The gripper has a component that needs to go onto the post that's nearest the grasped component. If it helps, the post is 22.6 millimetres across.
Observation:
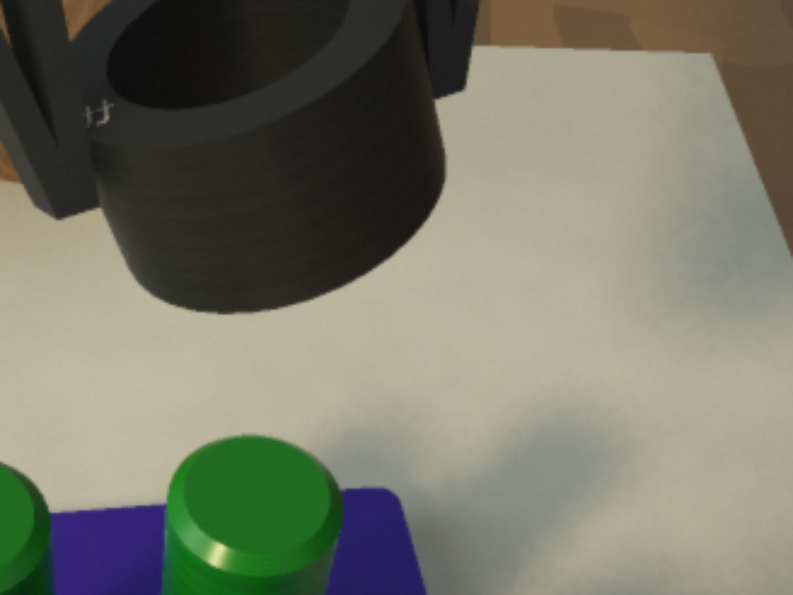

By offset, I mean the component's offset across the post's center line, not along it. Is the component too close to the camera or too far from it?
Too far

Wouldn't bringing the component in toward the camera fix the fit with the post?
Yes

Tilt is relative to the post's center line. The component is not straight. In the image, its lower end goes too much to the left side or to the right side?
right

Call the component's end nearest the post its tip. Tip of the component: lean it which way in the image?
Left

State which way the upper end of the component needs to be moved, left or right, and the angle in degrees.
Right, 21 degrees

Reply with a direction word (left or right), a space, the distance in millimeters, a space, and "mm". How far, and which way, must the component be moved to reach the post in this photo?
right 1.9 mm

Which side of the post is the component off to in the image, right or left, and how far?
Left, 1.9 mm

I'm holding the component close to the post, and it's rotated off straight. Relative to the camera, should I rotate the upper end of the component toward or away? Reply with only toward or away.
toward

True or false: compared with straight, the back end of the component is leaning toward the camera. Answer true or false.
false
